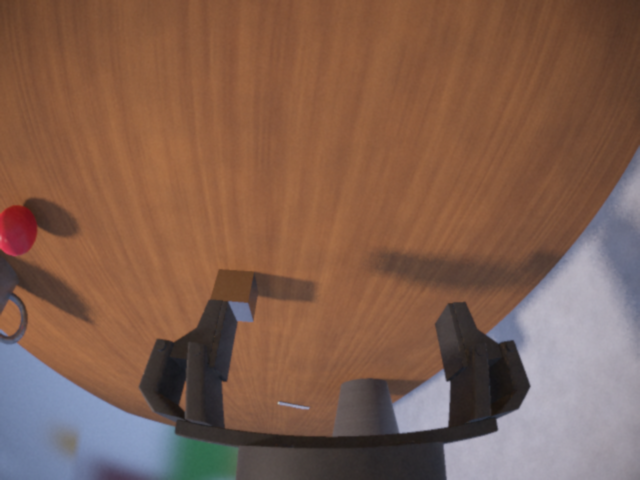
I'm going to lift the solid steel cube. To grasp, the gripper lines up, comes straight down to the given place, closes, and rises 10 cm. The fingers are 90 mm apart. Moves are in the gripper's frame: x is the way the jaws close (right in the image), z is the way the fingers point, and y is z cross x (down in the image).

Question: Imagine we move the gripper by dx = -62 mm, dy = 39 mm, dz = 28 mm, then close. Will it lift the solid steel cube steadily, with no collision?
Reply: Yes

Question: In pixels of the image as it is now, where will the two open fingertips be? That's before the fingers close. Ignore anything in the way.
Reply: [166, 297] and [305, 305]

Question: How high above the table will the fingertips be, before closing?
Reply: 15 mm
